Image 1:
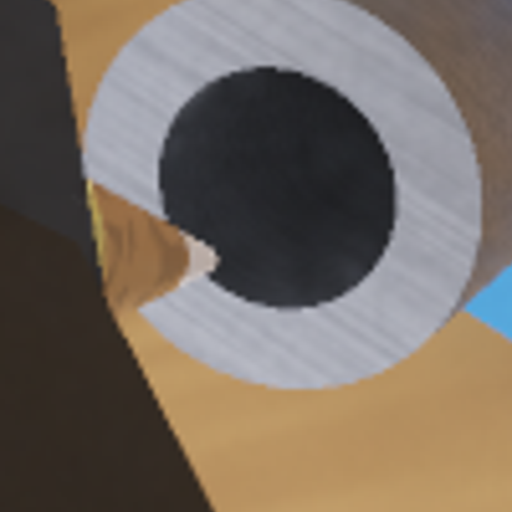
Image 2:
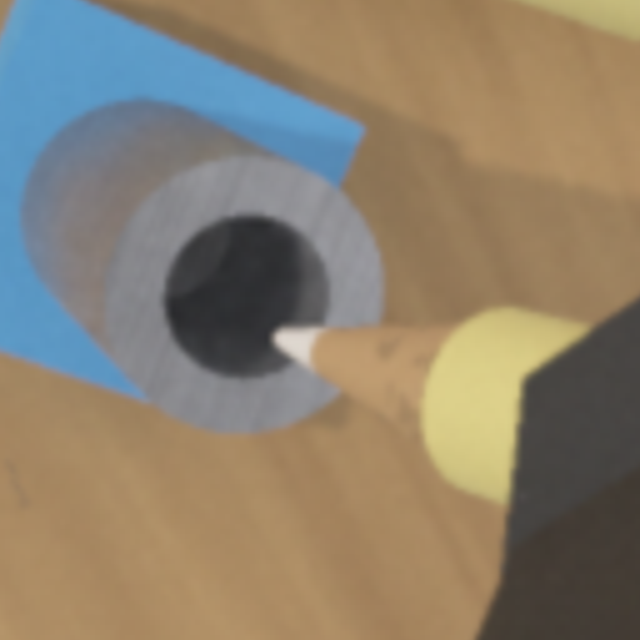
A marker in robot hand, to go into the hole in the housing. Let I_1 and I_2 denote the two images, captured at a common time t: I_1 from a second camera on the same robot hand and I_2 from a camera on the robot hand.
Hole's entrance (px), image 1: (275, 189)
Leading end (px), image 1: (205, 259)
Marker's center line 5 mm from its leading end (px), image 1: (165, 258)
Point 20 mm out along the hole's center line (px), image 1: (121, 295)
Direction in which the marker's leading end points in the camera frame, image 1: [0.54, 0.04, 0.84]
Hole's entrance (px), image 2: (248, 297)
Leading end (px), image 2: (282, 338)
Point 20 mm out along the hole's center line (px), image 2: (324, 355)
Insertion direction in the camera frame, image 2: [-0.49, -0.26, 0.83]
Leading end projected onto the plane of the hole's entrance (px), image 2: (241, 306)
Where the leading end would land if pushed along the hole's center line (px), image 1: (287, 201)

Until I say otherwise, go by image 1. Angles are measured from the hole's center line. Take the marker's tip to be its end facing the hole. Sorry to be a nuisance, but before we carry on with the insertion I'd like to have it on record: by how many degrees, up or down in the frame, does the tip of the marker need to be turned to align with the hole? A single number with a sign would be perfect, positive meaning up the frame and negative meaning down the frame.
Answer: +16°

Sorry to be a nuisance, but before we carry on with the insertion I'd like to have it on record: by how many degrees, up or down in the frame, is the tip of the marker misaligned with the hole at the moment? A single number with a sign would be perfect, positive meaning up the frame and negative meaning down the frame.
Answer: -16°

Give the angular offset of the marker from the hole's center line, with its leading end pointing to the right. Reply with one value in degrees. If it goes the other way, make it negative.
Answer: 2

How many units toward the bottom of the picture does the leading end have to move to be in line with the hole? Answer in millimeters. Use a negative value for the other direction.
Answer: -1

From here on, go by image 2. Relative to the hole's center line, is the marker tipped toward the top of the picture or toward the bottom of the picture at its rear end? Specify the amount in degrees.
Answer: Up, 1°
